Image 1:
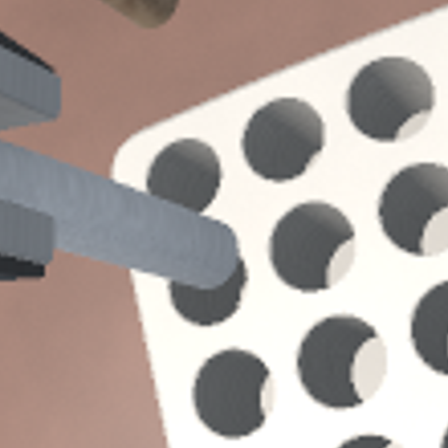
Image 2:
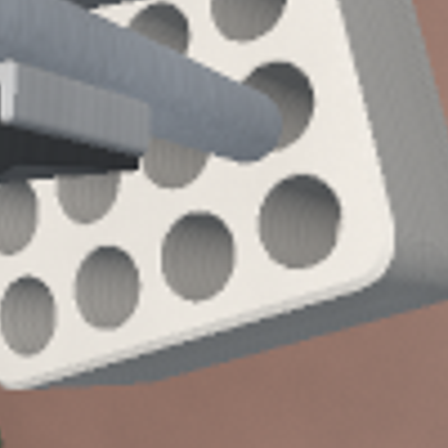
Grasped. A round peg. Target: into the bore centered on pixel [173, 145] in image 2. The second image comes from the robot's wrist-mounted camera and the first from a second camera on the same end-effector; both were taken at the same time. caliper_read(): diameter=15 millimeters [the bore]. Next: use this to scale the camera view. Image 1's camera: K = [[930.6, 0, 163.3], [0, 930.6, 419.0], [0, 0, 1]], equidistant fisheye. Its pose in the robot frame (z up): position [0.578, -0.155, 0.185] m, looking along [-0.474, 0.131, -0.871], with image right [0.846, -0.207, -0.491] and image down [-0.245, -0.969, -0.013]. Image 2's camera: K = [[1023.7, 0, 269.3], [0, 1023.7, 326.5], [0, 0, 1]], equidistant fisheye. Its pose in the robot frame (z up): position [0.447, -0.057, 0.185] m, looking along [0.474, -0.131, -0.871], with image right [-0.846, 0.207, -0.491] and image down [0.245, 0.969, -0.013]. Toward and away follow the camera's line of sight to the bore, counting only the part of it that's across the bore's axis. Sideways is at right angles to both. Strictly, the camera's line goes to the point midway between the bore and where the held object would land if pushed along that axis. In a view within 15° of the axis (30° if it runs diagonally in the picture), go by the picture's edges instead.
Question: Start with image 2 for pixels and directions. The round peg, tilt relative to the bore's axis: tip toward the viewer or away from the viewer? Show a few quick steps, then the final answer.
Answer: Tip at [251, 128]
50 mm back along its center line: [85, 64]
If it were straight, that would be at [41, 57]
The difference has a component of 41.0 px toward the viewer
At about 6.03 px/mm, that's 41.0 / 6.03 = 6.8 mm
Its back end leans asin(6.8 / 50) = 8° that way, so its tip points away from the viewer
So: Away
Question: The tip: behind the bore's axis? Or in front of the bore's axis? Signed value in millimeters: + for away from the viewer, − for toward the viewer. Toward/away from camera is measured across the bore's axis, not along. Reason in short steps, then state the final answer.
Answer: Image 2: tip at [251, 128], bore at [173, 145]
Image 1: tip at [215, 256], bore at [311, 245]
Let g be the gap along the axis, d the offset away from image 2's camera, and s the offset downward in image 2
s ≈ -6.6 mm
In image 2 it looks -11.3 mm out along the axis: 0.59 g + 0.8 d + 0.03 s = -11.3
In image 1 it looks 13.6 mm out along the axis: 0.39 g - 0.91 d + 0.16 s = 13.6
Solving: g = 1.9 mm, d = -15.3 mm
So: -15.3
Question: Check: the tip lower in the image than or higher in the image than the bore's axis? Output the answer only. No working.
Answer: Higher
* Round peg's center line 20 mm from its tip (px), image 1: [141, 232]
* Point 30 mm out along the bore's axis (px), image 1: [233, 205]
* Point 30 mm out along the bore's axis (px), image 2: [57, 113]
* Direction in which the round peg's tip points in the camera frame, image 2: [0.37, -0.02, 0.93]
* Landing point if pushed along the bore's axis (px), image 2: [257, 130]
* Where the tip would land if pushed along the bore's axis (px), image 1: [220, 258]
